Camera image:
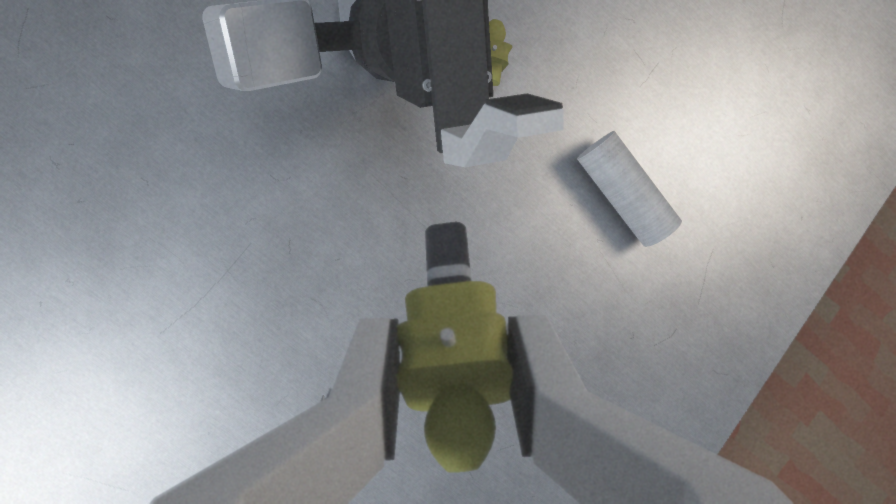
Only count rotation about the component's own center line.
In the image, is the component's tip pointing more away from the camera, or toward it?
away

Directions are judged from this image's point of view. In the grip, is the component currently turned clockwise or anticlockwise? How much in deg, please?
8 degrees anticlockwise
